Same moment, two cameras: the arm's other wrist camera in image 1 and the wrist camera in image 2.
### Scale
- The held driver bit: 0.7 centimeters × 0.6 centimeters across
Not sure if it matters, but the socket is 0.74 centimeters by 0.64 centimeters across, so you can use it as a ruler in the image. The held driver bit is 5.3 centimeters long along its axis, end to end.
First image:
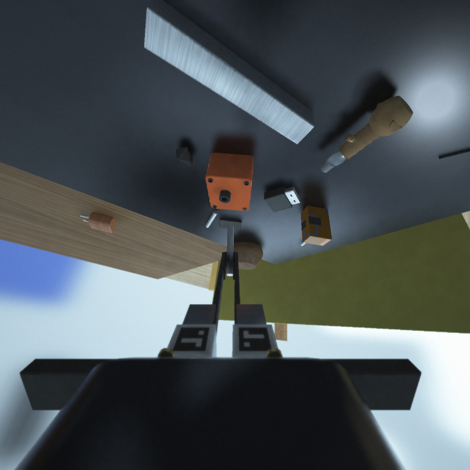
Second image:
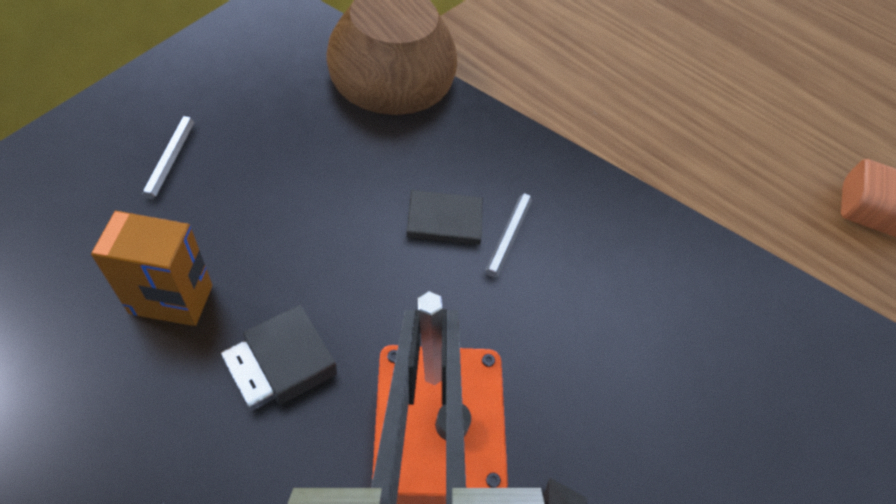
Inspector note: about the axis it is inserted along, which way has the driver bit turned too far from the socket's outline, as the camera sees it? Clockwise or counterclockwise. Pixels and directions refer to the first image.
counterclockwise
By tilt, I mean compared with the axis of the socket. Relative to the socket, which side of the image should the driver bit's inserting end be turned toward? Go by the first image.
Right
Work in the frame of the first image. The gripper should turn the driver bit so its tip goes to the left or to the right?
So the tip goes to the right.
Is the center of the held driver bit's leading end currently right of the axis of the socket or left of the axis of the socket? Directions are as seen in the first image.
Right
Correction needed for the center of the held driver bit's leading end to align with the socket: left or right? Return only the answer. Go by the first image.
Left
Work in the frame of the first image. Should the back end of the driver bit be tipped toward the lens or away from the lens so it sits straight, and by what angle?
Away from the lens, 4°
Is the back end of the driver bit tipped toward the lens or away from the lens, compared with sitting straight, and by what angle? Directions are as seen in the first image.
Toward the lens, 4°
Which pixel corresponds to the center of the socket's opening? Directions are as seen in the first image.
(224, 199)
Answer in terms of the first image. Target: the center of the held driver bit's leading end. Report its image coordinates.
(230, 225)
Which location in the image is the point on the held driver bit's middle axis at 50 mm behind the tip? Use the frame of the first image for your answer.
(229, 271)
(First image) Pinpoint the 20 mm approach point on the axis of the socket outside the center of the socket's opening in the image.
(222, 214)
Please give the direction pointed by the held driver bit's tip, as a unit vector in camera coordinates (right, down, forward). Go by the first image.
[0.00, -0.87, 0.50]
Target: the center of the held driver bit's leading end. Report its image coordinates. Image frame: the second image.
(433, 375)
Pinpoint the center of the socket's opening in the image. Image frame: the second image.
(454, 417)
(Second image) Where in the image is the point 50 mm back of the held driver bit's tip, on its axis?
(430, 308)
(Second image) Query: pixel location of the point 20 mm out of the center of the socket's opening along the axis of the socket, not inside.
(461, 397)
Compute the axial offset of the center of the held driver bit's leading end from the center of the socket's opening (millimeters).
30.5 mm
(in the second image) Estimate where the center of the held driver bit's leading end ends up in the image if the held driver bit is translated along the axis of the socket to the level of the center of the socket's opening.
(426, 408)
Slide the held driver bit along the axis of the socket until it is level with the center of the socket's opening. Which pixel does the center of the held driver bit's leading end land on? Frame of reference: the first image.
(233, 201)
